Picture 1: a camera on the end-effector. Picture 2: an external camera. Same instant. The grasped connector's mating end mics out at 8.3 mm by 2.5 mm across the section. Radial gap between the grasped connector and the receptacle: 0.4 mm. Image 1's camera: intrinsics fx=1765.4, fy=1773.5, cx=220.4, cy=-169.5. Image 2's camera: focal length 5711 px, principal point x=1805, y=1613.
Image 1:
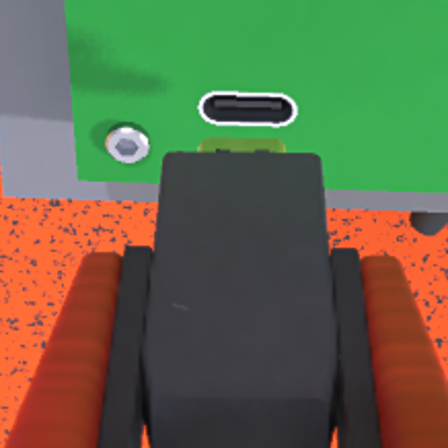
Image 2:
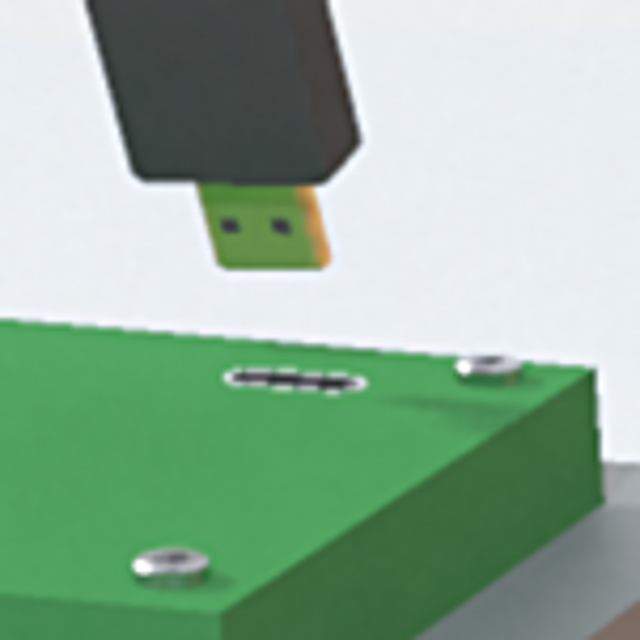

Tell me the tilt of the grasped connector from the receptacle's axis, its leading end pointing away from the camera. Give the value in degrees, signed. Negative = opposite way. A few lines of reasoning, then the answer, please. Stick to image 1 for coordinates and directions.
Leading end at x=242, y=148
30 mm back along its center line: x=240, y=314
If it were straight, that would be at x=216, y=383
The difference has a component of 63.9 px toward the camera
At about 9.49 px/mm, that's 63.9 / 9.49 = 6.7 mm
Its rear end leans asin(6.7 / 30) = 13° that way, so its leading end points away from the camera
So: 13
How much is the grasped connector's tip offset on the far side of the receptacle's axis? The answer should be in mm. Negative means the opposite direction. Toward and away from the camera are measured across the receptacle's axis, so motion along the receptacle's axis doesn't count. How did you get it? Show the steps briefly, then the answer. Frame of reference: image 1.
Image 1: leading end at x=242, y=148, receptacle at x=247, y=108
Image 2: leading end at x=275, y=264, receptacle at x=294, y=380
Let g be the gap along the axis, d the offset away from image 1's camera, and s the offset to the right in image 1
s ≈ -0.1 mm
In image 1 it looks 3.8 mm out along the axis: 0.6 g + 0.8 d = 3.8
In image 2 it looks 7.6 mm out along the axis: 0.97 g + 0.21 d + 0.13 s = 7.6
Solving: g = 8.1 mm, d = -1.4 mm
So: -1.4
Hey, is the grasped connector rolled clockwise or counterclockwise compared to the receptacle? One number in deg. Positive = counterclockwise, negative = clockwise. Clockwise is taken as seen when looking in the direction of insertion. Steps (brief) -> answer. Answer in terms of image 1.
Across its leading end, its midline runs from x=199, y=148 to x=285, y=149
Matched to the receptacle, that would run from x=199, y=149 to x=285, y=148
So it's rolled about 1° clockwise
So: -1
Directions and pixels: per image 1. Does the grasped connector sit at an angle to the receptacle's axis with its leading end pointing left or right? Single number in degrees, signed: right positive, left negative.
-3
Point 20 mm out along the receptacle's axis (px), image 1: x=232, y=244
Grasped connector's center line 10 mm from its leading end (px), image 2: x=238, y=122
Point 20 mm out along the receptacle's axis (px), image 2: x=268, y=79
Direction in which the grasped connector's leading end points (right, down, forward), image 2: [0.08, 0.78, 0.62]
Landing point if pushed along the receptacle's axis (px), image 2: x=285, y=385
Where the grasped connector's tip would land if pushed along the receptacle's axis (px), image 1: x=247, y=97
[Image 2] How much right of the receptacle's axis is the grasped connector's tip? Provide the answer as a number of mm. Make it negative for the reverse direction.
-0.6
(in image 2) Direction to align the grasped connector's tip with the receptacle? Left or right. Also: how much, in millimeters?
Right, 0.6 mm
